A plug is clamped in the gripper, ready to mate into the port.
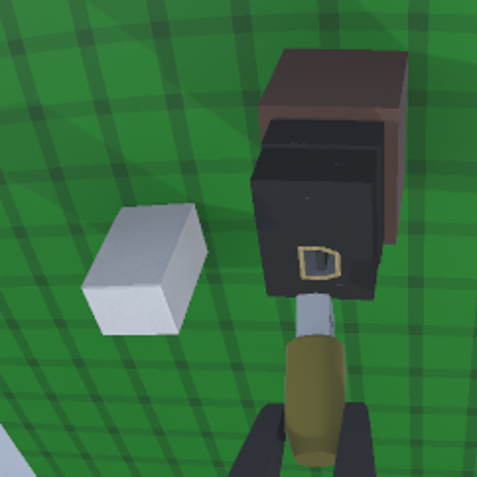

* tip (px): (316, 301)
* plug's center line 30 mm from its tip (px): (316, 422)

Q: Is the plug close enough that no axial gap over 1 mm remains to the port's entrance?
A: no
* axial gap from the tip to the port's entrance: 13.2 mm
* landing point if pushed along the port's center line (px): (323, 264)
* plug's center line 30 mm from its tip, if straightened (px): (296, 404)

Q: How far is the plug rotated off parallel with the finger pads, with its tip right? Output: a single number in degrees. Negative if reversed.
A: -5

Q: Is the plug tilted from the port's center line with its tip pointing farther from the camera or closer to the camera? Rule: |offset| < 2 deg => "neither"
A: closer

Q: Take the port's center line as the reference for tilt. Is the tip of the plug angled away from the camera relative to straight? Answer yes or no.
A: no
